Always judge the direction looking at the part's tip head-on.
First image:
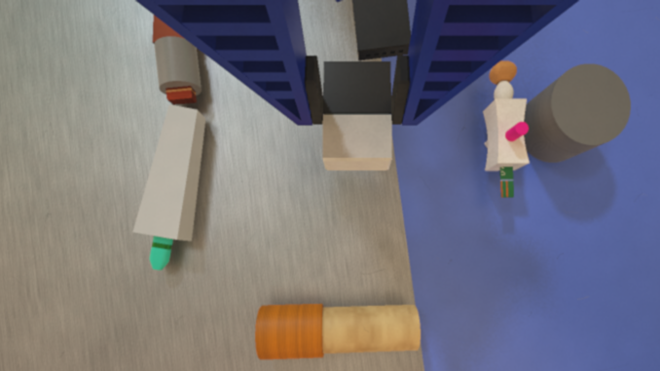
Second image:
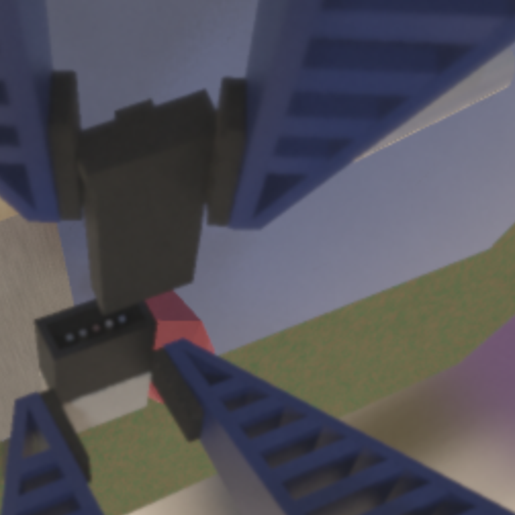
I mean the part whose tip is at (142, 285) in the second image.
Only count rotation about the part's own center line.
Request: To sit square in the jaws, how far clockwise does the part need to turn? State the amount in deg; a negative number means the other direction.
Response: -24
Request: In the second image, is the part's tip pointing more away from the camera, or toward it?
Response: Away
